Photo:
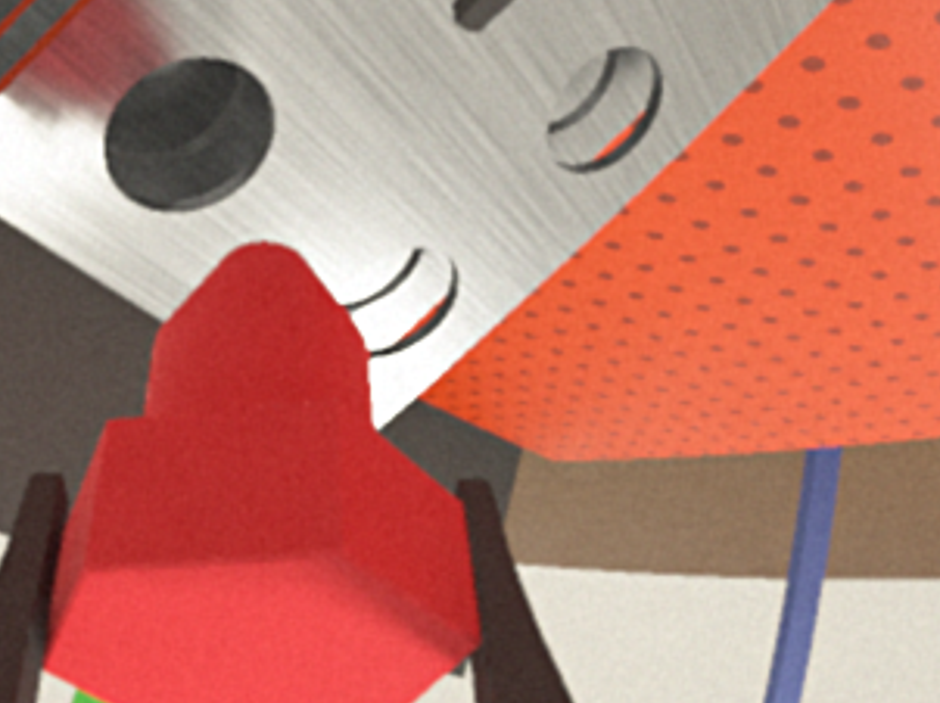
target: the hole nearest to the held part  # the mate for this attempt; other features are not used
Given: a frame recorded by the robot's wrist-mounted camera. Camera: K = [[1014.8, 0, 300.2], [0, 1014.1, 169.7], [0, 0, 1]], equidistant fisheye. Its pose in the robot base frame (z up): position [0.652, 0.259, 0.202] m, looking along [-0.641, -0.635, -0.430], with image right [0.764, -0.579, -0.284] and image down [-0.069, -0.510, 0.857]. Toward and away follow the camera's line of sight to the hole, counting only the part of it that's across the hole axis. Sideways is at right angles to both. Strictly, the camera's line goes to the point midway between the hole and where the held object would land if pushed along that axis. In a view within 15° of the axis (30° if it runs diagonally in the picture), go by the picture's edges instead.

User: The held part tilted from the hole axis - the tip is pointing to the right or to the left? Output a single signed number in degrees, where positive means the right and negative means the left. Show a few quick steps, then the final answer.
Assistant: Tip at (264, 277)
50 mm back along its center line: (255, 570)
If it were straight, that would be at (418, 542)
The difference has a component of 152.2 px to the left
At about 8.9 px/mm, that's 152.2 / 8.9 = 17.1 mm
Its rear end leans asin(17.1 / 50) = 20° that way, so its tip points to the right
Answer: 20
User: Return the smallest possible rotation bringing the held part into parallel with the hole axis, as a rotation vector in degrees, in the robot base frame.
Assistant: [9, 17, -10]
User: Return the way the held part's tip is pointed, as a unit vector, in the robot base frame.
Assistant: [-0.49, -0.23, -0.84]
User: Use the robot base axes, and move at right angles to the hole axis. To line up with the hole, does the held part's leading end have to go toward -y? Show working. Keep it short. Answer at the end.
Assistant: Move to the right ≈ 0.7 mm, along [0.64, -0.30, -0.70]
Move away from the viewer ≈ -5.5 mm, along [-0.21, -0.95, 0.22]
y: 0.7 × -0.3 + -5.5 × -0.95 = 5.0 mm
Answer: no
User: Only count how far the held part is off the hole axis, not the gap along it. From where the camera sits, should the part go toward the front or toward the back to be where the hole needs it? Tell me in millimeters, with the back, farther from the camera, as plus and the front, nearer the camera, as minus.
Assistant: -5.5 mm
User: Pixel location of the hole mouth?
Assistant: (190, 138)
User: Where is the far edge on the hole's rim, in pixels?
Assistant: (225, 199)
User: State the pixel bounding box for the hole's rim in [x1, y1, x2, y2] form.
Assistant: [103, 56, 275, 213]
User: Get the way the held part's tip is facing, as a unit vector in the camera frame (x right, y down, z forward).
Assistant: [-0.01, -0.57, 0.82]
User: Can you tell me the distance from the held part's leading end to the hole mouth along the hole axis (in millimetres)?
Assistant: 31.8
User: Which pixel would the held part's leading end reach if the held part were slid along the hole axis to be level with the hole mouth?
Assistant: (200, 163)
